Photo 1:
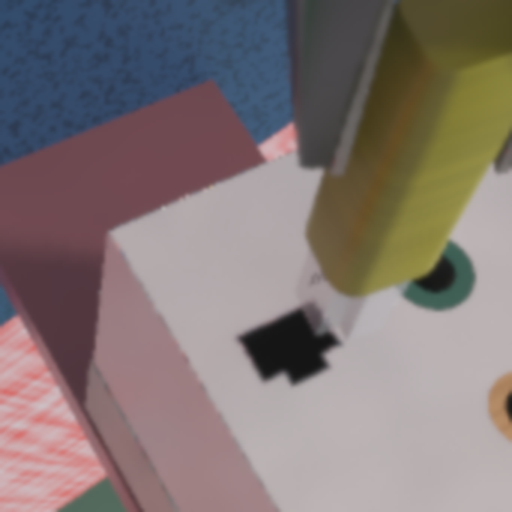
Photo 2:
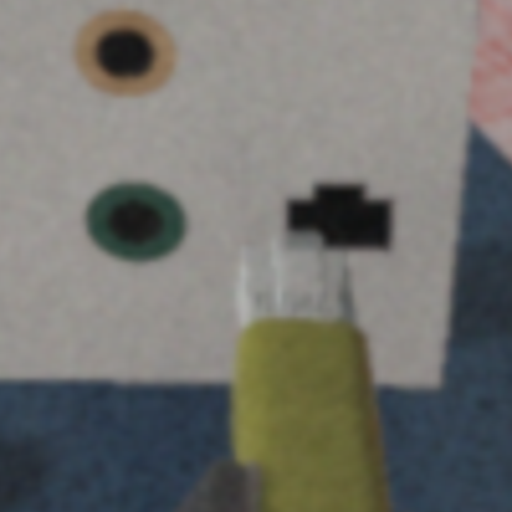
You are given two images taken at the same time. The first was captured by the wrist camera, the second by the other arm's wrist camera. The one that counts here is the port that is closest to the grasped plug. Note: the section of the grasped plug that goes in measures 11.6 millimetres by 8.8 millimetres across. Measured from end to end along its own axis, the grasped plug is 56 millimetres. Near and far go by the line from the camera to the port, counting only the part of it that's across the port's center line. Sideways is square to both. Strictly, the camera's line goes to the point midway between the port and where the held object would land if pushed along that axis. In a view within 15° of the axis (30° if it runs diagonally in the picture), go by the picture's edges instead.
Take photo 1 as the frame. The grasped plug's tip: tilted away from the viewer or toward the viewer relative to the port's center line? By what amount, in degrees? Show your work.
Tip at (345, 299)
50 mm back along its center line: (450, 60)
If it were straight, that would be at (476, 48)
The difference has a component of 21.4 px toward the viewer
At about 8.59 px/mm, that's 21.4 / 8.59 = 2.5 mm
Its rear end leans asin(2.5 / 50) = 3° that way, so its tip points away from the viewer
Answer: 3° away

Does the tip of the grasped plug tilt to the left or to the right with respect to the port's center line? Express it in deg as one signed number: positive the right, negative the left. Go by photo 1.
+2

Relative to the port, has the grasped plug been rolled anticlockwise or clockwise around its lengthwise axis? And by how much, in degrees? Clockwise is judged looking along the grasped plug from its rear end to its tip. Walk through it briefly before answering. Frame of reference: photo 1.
Across its tip, its midline runs from (330, 271) to (359, 328)
Matched to the port, that would run from (327, 273) to (363, 327)
So it's rolled about 7° clockwise
Answer: 7° clockwise

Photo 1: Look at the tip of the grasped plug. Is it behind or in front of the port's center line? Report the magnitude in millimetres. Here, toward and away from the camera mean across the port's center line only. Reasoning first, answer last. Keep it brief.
Photo 1: tip at (345, 299), port at (288, 340)
Photo 2: tip at (292, 268), port at (338, 224)
Let g be the gap along the axis, d the offset away from photo 1's camera, and s the offset to the right in photo 1
s ≈ 4.3 mm
In photo 1 it looks 7.8 mm out along the axis: 0.47 g + 0.88 d - 0.02 s = 7.8
In photo 2 it looks -5.4 mm across the axis (right is positive): -0.85 d - 0.53 s = -5.4
Solving: g = 9.9 mm, d = 3.7 mm
Answer: 3.7 mm behind
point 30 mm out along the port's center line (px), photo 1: (340, 228)
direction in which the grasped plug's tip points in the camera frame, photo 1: [0.00, 0.37, 0.93]
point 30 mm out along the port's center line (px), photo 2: (342, 401)
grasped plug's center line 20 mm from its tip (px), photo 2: (302, 390)
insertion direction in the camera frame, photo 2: [0.07, -0.66, 0.75]
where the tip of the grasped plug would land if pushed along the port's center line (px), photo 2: (292, 214)
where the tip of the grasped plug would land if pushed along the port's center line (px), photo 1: (327, 333)
